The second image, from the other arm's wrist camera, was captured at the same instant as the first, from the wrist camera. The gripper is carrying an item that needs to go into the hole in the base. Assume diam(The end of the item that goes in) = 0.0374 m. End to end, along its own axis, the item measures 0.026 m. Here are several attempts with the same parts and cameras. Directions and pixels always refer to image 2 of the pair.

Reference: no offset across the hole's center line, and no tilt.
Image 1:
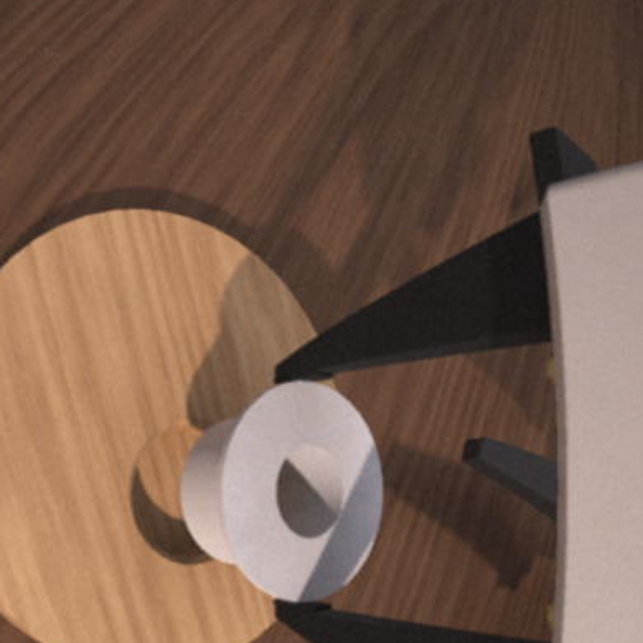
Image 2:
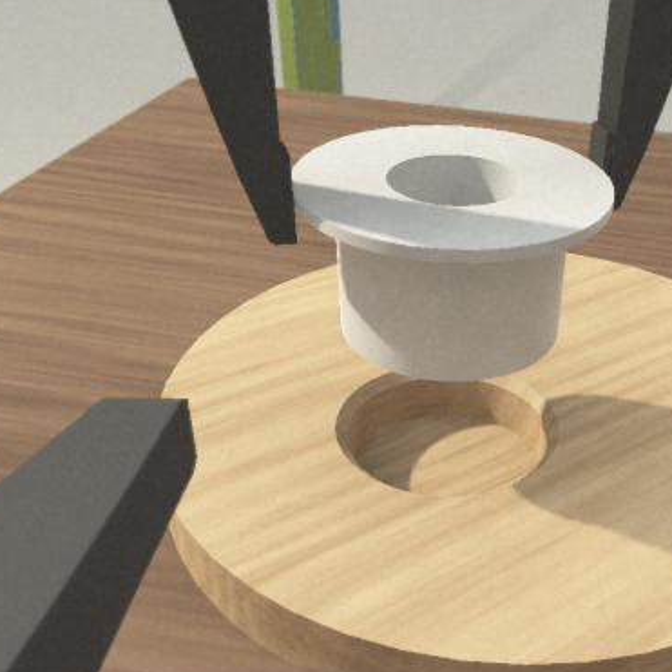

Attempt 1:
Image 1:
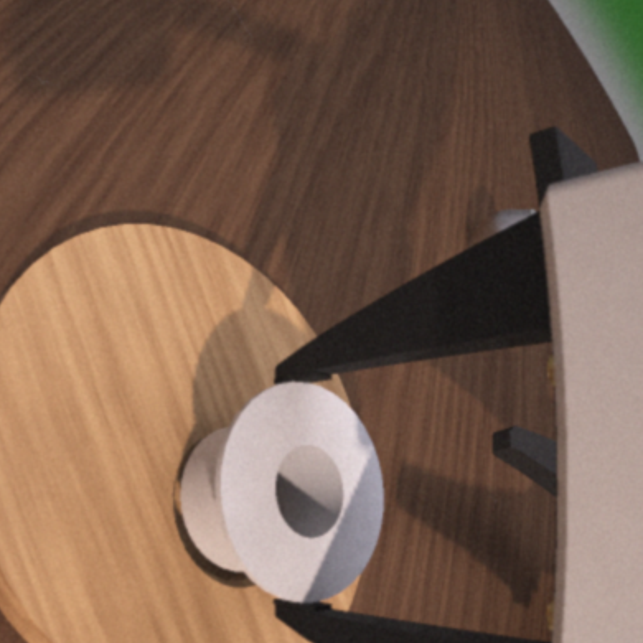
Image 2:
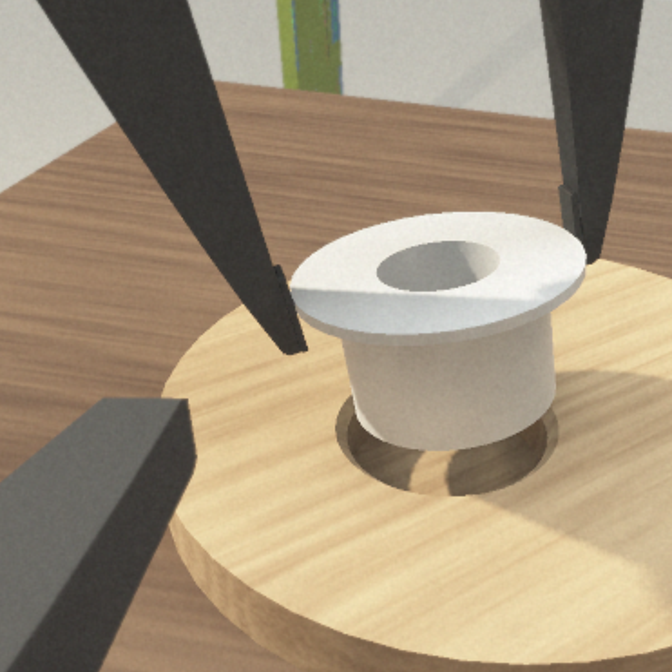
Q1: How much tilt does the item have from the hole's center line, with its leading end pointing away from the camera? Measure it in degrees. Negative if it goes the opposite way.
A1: -3

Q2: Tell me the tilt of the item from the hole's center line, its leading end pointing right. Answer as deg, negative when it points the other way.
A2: 8
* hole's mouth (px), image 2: (448,423)

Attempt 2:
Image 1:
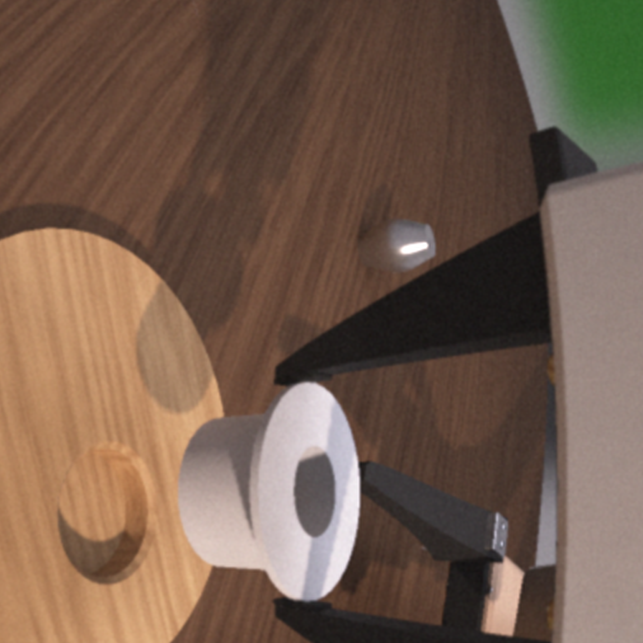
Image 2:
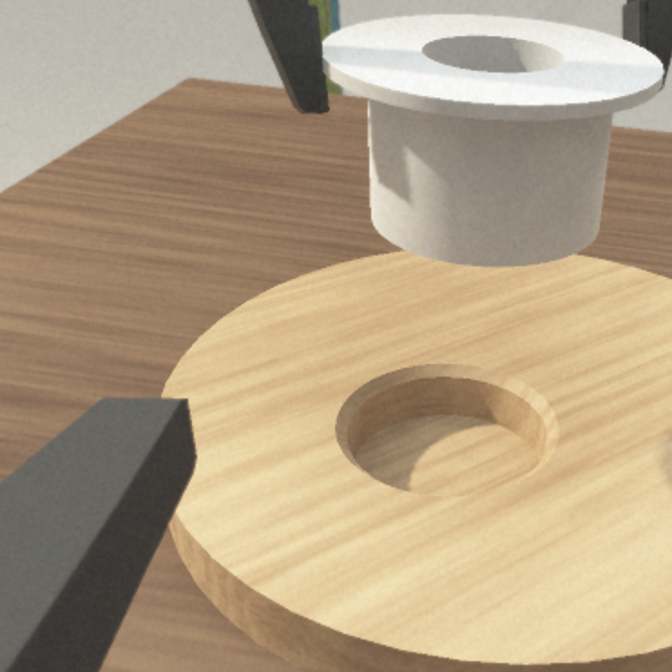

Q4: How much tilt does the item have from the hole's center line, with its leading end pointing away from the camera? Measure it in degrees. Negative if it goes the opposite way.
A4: -1

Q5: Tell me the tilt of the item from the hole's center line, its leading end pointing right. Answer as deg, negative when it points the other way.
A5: 0
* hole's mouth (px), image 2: (448,423)
